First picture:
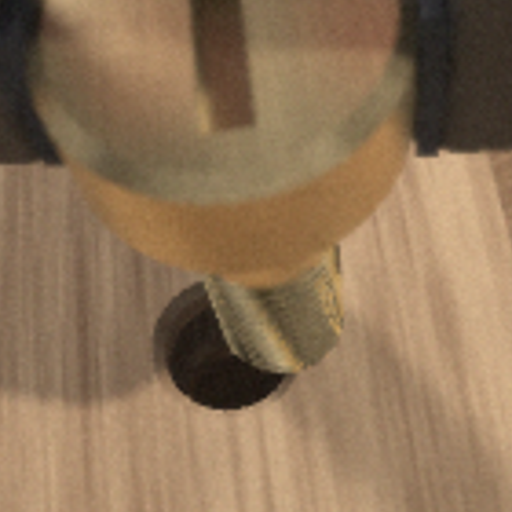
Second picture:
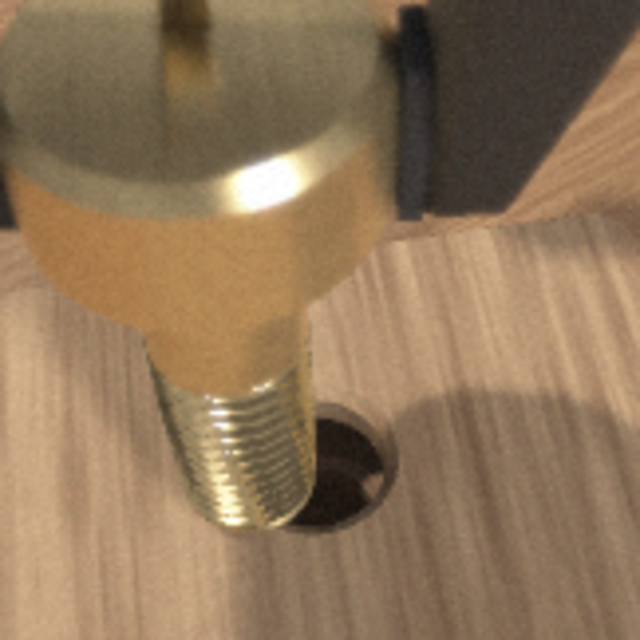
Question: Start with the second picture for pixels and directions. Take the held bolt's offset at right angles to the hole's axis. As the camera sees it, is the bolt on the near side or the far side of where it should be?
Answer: the near side

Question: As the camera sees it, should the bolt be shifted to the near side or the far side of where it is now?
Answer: the far side

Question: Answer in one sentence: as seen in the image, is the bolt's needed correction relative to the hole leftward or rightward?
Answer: Its needed correction is rightward.

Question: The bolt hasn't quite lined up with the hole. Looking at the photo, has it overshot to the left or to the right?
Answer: It has overshot to the left.

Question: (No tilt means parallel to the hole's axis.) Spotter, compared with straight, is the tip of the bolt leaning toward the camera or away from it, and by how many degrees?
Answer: Toward the camera, 1.8°

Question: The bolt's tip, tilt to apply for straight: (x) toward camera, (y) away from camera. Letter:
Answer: y
